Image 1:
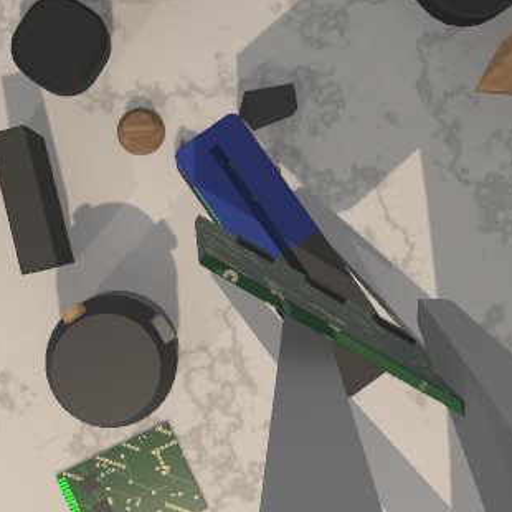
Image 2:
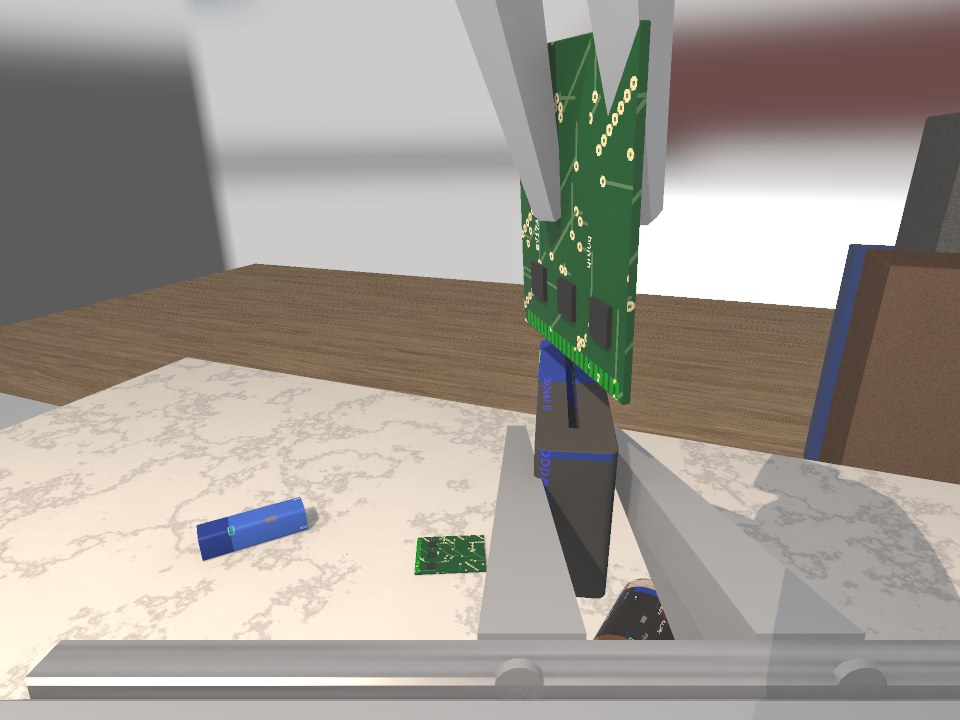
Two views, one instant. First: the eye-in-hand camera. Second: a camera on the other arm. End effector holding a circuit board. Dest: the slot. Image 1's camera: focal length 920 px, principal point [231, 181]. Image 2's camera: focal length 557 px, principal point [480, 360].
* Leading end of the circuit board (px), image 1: [304, 279]
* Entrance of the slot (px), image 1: [281, 244]
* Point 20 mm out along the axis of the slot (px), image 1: [293, 248]
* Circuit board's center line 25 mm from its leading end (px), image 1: [323, 302]
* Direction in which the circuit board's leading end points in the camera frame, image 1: [-0.05, -0.04, 1.00]
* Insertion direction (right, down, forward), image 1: [-0.05, 0.04, 1.00]
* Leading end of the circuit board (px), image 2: [569, 356]
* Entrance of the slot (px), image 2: [570, 379]
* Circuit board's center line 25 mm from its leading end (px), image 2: [569, 243]
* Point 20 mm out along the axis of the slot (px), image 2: [574, 298]
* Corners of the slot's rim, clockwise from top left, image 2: [564, 344], [572, 344], [579, 428], [568, 428]
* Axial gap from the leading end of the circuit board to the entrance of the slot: 8.8 mm
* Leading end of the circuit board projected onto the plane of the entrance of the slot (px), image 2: [567, 392]
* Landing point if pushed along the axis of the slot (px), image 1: [298, 276]
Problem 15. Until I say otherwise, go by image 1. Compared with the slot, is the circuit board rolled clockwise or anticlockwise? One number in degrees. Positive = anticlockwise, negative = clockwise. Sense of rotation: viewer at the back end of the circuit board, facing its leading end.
25
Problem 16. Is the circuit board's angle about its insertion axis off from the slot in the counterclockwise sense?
Yes.
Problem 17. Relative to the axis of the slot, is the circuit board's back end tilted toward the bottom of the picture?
Yes
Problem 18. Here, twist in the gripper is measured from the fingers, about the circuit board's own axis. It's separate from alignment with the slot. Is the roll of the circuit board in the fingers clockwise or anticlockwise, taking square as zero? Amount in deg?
30° clockwise
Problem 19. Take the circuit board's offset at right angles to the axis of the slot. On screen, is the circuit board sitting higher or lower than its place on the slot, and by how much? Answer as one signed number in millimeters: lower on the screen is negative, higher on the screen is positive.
-6.3 mm
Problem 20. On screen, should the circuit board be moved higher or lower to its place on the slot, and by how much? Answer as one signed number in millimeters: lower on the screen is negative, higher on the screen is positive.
+6.3 mm
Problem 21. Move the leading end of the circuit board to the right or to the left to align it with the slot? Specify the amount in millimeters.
3.3 mm left
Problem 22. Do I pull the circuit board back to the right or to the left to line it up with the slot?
left
